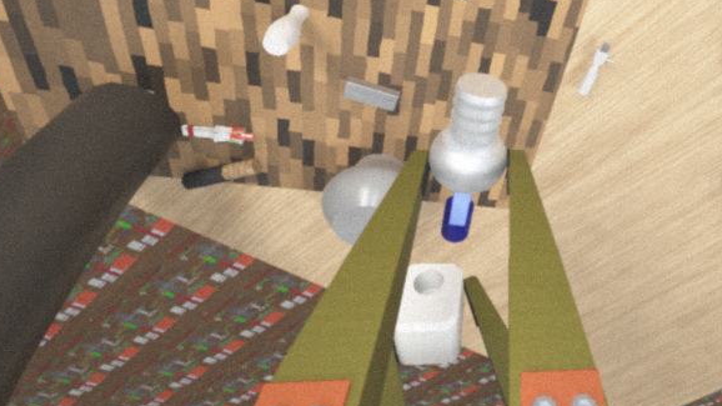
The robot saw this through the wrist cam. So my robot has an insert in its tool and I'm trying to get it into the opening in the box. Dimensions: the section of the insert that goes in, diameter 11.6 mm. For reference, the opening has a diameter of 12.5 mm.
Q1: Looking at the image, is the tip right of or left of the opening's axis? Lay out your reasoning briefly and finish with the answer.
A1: Tip at [454, 232], opening at [428, 281]
Gap along the axis ≈ 20.0 mm
Pushed straight in, it lands at [456, 264]
Its miss has a component of 29.8 px right
Scale that way ≈ 2.42 px/mm
Offset = 29.8 / 2.42 = 12.3 mm
=> Right

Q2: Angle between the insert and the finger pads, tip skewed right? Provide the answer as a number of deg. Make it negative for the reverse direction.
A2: -10

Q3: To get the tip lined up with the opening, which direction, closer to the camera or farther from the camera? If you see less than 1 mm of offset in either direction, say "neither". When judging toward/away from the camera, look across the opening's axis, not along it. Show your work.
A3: Tip at [454, 232], opening at [428, 281]
Gap along the axis ≈ 20.0 mm
Pushed straight in, it lands at [456, 264]
Its miss has a component of 11.9 px farther from the camera
Scale that way ≈ 1.94 px/mm
Offset = 11.9 / 1.94 = 6.1 mm
=> Closer
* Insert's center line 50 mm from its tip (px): [472, 136]
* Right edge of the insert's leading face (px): [467, 231]
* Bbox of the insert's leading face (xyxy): [441, 222, 467, 242]
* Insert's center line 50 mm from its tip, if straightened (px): [448, 135]
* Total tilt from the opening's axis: 10 deg
